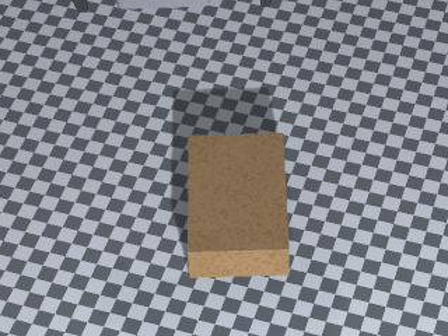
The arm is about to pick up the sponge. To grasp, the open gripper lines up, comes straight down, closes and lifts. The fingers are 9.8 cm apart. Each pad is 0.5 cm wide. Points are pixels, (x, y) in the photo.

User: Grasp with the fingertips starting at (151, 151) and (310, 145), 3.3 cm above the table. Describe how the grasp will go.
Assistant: The fingers miss it, and close on air.
